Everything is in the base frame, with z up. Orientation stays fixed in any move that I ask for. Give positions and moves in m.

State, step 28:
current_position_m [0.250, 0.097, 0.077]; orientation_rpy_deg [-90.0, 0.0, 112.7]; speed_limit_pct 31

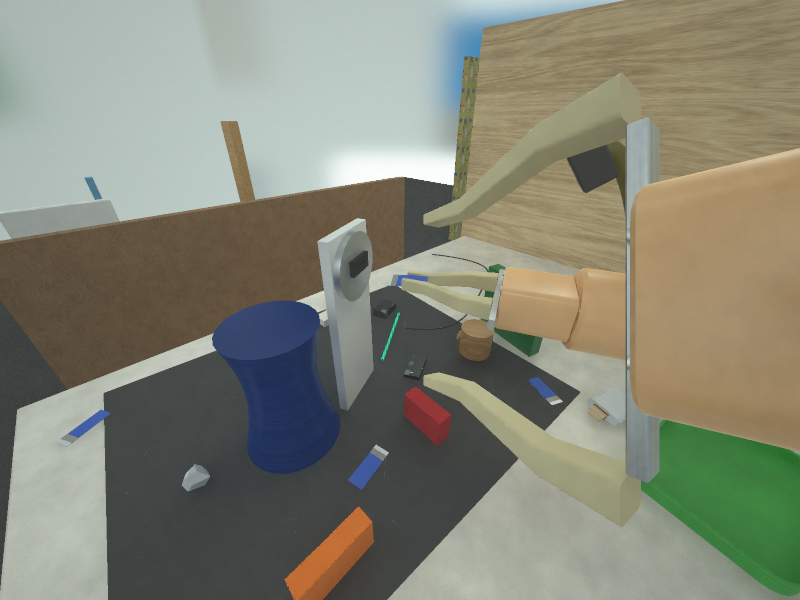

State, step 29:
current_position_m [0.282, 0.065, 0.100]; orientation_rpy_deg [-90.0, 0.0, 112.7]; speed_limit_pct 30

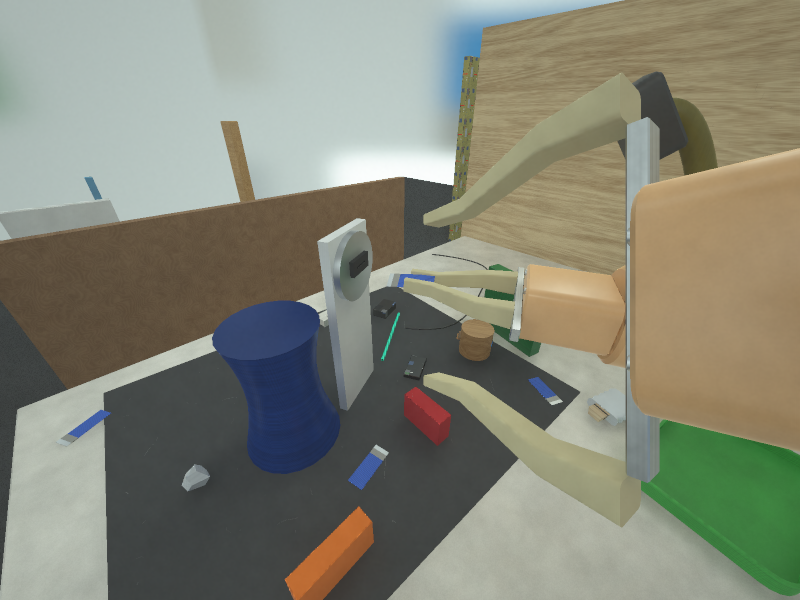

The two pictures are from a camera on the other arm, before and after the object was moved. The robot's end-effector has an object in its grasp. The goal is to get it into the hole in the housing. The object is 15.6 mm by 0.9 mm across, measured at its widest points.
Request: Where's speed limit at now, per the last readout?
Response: 30%
